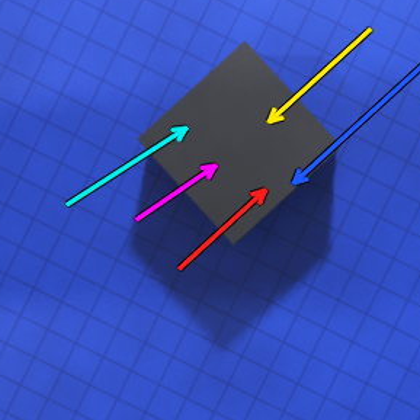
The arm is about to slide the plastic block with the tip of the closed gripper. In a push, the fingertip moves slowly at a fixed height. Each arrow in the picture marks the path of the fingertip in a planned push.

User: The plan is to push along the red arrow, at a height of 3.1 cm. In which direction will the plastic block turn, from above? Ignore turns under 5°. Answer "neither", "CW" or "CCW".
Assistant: CCW
